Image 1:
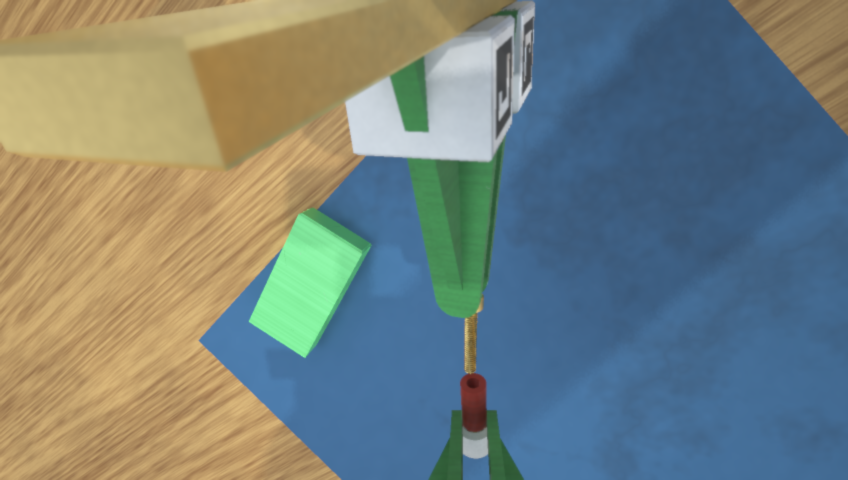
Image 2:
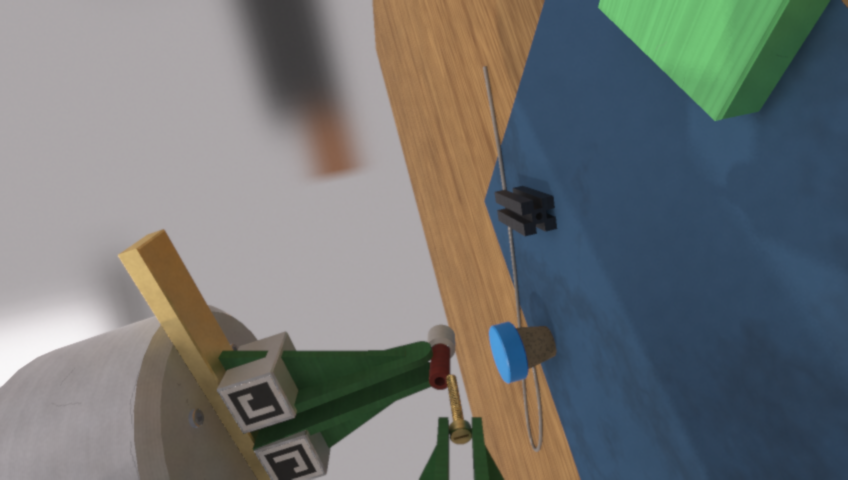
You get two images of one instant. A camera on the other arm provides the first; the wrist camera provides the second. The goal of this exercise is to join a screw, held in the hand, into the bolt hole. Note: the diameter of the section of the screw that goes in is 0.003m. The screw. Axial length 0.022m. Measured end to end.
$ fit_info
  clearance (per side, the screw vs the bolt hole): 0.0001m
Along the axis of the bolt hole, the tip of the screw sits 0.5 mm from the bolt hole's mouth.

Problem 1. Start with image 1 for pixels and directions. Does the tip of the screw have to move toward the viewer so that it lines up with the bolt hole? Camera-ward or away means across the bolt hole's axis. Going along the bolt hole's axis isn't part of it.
Yes
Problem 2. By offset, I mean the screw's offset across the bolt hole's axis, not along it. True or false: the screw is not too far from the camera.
False
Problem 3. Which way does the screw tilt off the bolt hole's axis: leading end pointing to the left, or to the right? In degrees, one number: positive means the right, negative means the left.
-2
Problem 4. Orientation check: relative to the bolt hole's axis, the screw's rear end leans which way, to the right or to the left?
Right
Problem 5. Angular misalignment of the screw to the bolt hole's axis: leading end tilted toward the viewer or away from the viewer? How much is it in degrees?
Toward, 6°
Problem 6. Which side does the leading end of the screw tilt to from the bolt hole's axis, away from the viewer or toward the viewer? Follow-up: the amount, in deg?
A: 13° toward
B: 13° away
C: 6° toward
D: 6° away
C
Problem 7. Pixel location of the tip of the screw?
(470, 369)
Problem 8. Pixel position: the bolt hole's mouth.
(473, 383)
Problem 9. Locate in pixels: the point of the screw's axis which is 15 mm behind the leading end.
(471, 319)
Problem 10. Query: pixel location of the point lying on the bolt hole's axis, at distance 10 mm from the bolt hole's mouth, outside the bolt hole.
(472, 352)
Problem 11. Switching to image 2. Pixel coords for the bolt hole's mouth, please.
(439, 381)
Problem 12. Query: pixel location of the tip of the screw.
(451, 378)
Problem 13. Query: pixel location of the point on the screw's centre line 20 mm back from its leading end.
(460, 431)
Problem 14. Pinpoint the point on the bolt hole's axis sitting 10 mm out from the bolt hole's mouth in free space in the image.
(439, 406)
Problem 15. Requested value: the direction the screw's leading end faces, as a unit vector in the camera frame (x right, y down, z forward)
[-0.06, -0.39, 0.92]
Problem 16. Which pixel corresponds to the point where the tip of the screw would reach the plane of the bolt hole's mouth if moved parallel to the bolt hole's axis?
(451, 376)
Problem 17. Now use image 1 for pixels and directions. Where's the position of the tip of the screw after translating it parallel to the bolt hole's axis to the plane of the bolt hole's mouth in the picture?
(470, 371)
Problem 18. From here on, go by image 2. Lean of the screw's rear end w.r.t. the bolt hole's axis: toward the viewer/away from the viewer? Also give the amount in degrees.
0°
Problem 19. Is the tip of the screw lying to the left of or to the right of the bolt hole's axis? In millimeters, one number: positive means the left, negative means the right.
-3
